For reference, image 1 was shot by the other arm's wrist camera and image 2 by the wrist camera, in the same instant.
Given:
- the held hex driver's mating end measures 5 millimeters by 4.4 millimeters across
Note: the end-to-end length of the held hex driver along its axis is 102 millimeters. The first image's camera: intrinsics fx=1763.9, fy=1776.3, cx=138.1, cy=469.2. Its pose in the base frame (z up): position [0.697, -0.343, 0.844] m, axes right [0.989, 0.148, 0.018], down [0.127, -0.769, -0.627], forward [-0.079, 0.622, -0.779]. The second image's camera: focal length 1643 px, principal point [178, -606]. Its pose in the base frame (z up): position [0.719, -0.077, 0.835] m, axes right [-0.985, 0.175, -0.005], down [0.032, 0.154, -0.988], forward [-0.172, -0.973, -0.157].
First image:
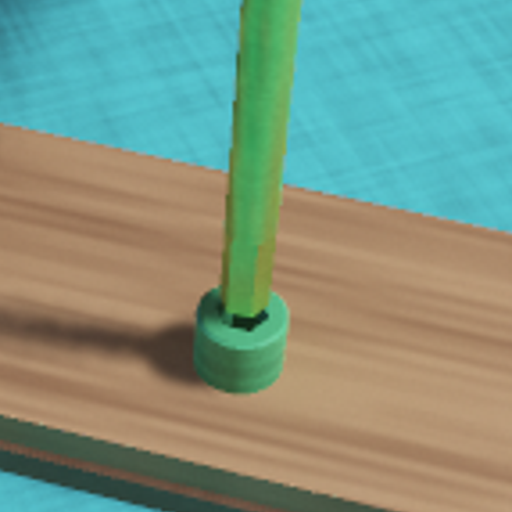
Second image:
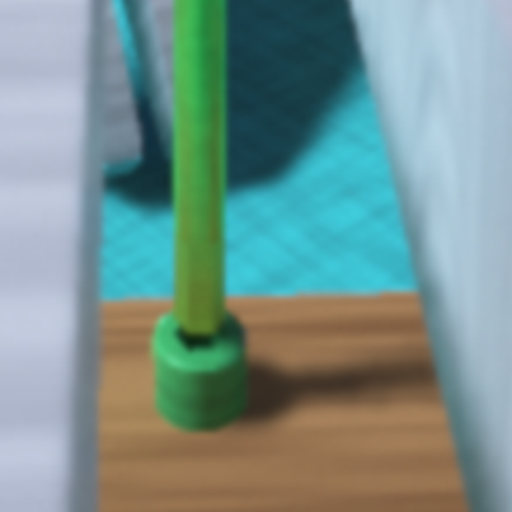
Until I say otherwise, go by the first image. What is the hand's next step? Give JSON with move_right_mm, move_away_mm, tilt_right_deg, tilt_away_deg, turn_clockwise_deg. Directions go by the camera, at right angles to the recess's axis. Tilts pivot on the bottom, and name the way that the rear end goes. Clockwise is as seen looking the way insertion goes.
{"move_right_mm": 0.0, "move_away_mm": 0.0, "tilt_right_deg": 0, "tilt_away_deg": 0, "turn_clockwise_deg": 0}
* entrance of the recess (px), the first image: [242, 312]
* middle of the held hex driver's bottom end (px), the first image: [244, 301]
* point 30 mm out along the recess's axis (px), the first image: [265, 67]
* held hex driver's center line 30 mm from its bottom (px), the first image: [266, 53]
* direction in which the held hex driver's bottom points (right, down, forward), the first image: [-0.02, 0.63, 0.78]
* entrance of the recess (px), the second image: [200, 333]
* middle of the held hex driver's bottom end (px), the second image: [200, 320]
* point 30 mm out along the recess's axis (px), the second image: [199, 52]
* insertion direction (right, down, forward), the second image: [0.01, 0.99, 0.16]
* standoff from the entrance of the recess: 1.5 mm
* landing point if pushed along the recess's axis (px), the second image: [200, 333]
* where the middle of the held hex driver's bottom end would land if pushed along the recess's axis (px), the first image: [243, 311]
